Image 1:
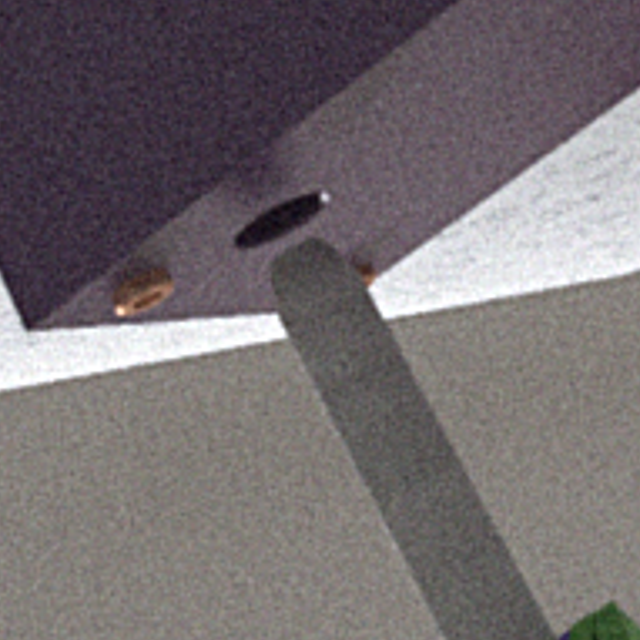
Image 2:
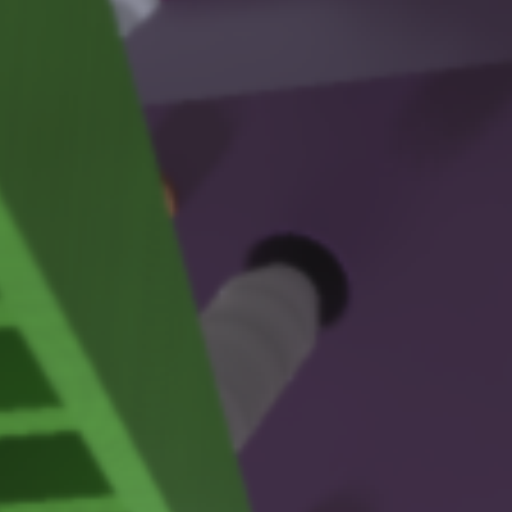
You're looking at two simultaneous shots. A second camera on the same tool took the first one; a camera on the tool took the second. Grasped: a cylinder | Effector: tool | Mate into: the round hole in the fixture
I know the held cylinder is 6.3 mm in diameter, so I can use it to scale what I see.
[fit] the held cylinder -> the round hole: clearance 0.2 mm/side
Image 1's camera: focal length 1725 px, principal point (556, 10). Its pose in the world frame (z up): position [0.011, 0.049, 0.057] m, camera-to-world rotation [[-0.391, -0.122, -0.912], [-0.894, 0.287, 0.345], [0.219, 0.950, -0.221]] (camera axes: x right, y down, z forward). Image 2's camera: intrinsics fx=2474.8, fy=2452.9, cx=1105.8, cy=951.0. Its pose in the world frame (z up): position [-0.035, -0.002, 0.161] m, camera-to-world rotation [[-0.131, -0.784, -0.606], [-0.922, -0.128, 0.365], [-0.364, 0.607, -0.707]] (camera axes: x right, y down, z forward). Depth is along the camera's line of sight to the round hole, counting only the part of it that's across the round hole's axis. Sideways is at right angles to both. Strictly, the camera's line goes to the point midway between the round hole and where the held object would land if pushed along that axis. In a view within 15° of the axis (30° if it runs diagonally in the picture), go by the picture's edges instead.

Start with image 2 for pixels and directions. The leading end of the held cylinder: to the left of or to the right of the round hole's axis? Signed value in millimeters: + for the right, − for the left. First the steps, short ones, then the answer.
Leading end at (284, 296), round hole at (297, 282)
Gap along the axis ≈ 2.6 mm
Pushed straight in, it lands at (296, 280)
Its miss has a component of 1.9 px to the left
Scale that way ≈ 16.67 px/mm
Offset = 1.9 / 16.67 = 0.1 mm
Answer: -0.1
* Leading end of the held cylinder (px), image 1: (296, 253)
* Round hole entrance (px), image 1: (280, 221)
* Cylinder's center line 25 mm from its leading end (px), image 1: (473, 589)
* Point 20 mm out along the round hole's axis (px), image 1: (418, 482)
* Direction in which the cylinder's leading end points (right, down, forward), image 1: [-0.50, -0.81, 0.32]
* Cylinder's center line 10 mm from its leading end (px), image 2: (234, 362)
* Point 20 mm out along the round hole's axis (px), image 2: (195, 417)
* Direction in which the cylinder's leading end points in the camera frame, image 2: [0.05, -0.62, 0.79]
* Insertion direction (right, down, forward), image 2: [0.04, -0.62, 0.79]
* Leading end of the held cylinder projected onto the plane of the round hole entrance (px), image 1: (279, 221)
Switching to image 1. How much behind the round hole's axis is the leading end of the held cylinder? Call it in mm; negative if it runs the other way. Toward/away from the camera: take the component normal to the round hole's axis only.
-0.1
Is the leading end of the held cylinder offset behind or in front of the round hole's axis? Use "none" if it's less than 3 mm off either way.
none
